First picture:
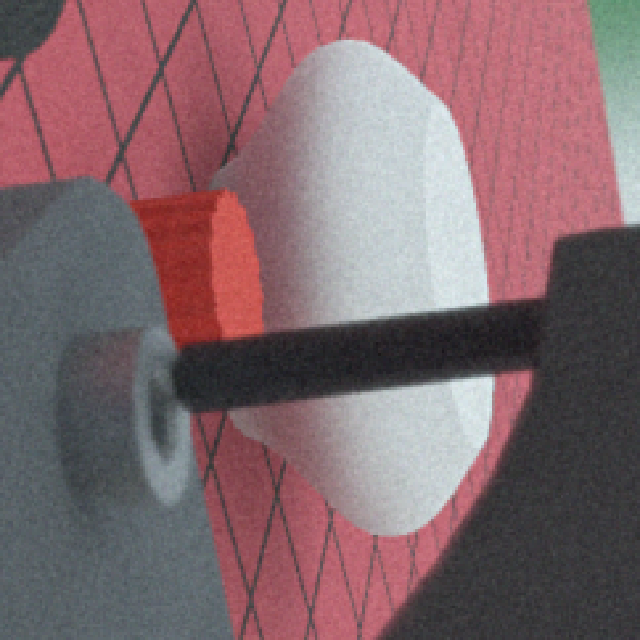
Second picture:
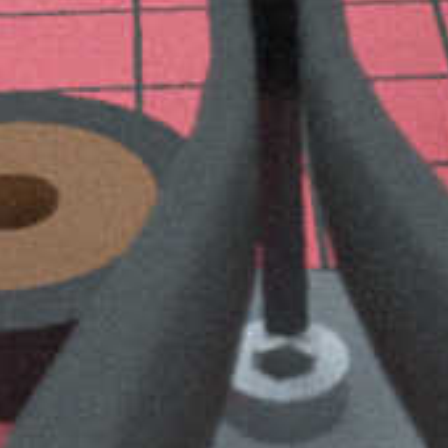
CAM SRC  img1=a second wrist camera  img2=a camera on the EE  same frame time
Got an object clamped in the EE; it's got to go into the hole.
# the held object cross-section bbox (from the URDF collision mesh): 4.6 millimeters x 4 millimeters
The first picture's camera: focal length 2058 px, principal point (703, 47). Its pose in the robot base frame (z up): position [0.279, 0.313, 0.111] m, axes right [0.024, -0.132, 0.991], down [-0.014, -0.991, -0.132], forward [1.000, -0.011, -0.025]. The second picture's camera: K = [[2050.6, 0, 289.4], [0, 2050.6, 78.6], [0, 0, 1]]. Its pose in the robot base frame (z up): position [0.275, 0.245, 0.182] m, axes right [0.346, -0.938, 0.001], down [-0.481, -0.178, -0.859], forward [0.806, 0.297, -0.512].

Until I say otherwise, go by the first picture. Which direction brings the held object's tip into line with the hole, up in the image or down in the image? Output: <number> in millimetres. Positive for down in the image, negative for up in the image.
2
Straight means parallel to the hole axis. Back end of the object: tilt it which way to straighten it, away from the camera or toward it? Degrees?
Away from the camera, 4°
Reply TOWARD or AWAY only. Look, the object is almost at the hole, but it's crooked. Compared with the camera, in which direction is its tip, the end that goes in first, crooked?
AWAY
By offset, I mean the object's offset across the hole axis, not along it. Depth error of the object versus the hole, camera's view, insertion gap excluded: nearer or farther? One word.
farther
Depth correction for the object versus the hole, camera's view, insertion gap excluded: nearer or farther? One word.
nearer
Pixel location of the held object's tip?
(183, 380)
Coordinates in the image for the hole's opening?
(163, 414)
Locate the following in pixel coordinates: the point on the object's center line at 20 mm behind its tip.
(489, 339)
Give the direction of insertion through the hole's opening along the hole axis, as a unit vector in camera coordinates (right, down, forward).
[-0.99, 0.13, 0.03]
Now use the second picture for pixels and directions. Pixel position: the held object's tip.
(285, 324)
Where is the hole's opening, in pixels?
(283, 358)
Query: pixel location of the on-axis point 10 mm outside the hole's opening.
(283, 263)
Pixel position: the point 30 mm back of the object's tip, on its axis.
(273, 35)
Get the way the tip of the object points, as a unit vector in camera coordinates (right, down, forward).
[0.03, 0.83, 0.56]
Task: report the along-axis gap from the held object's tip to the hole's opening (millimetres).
0 mm
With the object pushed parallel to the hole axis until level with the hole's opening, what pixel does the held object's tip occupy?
(285, 326)
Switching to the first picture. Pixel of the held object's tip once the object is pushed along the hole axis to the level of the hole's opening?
(179, 380)
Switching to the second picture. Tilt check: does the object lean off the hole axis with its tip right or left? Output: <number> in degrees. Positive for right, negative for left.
2
